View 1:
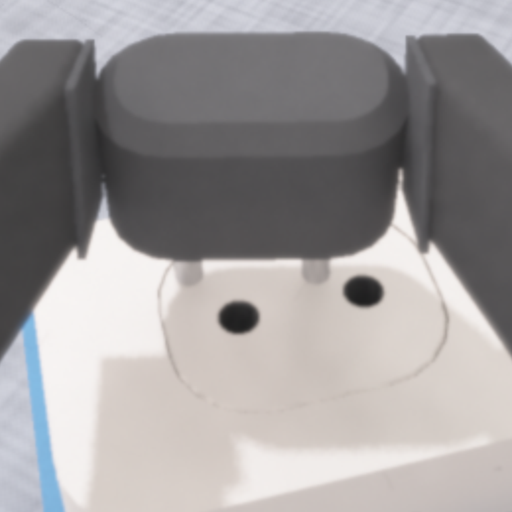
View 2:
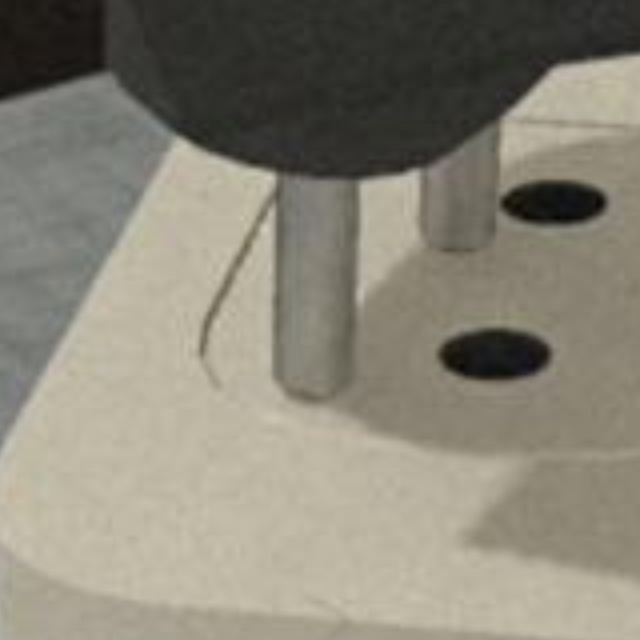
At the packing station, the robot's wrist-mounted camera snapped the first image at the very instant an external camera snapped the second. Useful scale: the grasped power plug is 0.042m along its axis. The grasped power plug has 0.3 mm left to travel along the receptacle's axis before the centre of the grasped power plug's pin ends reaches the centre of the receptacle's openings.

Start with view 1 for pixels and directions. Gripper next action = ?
Tilt the grasped power plug's top 4° further from the camera, pivoting on its tip. Turn it 13° anticlockwise, as seen from its top. Move the grasped power plug 7.4 mm to the right and 5.0 mm nearer to the camera. Then slide it straight in.
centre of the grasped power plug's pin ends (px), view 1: (252, 275)
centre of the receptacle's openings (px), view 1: (301, 304)
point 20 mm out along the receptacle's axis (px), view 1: (304, 211)
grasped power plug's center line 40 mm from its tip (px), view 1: (251, 87)
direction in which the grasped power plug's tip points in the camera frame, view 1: [-0.01, 0.71, 0.70]
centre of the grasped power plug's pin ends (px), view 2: (386, 309)
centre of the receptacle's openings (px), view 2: (525, 276)
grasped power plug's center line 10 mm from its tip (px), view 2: (393, 139)
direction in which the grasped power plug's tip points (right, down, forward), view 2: [-0.04, 0.76, 0.65]
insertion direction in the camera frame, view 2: [0.02, 0.78, 0.63]
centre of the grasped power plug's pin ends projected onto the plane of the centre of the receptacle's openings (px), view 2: (386, 314)
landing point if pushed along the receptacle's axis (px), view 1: (252, 276)
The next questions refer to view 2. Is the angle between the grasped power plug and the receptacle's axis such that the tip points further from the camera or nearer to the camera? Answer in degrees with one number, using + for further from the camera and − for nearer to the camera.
1
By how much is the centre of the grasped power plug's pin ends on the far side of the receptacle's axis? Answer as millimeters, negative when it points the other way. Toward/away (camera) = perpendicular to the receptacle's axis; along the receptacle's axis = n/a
-4.4
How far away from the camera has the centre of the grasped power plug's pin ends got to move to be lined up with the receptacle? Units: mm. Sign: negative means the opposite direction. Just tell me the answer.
4.4
